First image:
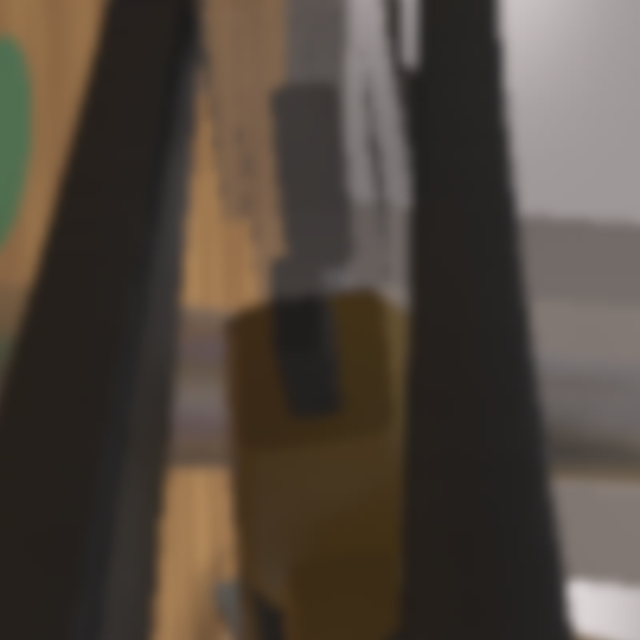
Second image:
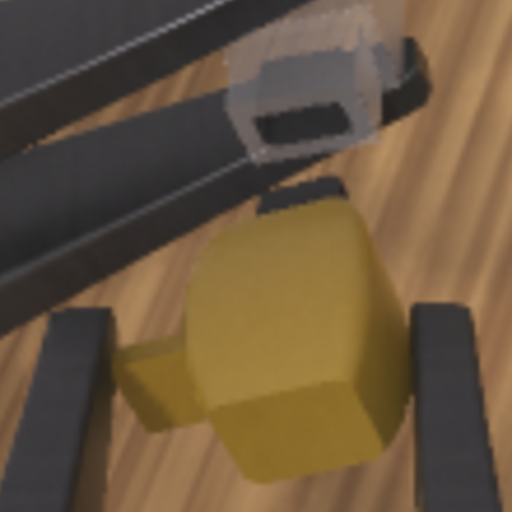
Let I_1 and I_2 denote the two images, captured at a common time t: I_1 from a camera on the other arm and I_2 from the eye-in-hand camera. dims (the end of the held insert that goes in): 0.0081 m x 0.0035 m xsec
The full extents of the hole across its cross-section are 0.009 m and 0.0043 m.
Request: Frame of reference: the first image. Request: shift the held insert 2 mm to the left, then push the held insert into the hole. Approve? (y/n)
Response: No. That move goes the wrong way. Swing the held insert's back end 5° to the left and 5° toward the viewer, pivoting on its leading end. Shift the held insert 2 mm to the right. Then slide it straight in.

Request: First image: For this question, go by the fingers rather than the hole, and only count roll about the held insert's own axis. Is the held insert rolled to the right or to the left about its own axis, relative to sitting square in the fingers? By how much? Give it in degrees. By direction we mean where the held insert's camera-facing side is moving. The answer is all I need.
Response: 18° left
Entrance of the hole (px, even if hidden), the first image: (315, 217)
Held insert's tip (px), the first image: (296, 301)
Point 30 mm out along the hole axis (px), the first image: (339, 510)
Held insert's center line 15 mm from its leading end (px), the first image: (328, 430)
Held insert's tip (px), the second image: (303, 195)
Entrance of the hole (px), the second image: (303, 125)
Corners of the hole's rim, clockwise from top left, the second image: (250, 117), (341, 100), (355, 132), (265, 148)
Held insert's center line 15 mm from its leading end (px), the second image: (300, 313)
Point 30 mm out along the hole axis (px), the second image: (280, 386)
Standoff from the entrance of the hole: 7 mm
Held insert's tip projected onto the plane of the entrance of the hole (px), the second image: (308, 137)
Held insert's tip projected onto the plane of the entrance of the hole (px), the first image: (288, 220)

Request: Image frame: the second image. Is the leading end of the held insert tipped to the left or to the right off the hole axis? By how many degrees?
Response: 2° left

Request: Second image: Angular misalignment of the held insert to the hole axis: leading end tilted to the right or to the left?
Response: Left

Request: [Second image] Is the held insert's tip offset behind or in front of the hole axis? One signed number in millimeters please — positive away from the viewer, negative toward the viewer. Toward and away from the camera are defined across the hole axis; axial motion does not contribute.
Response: 2
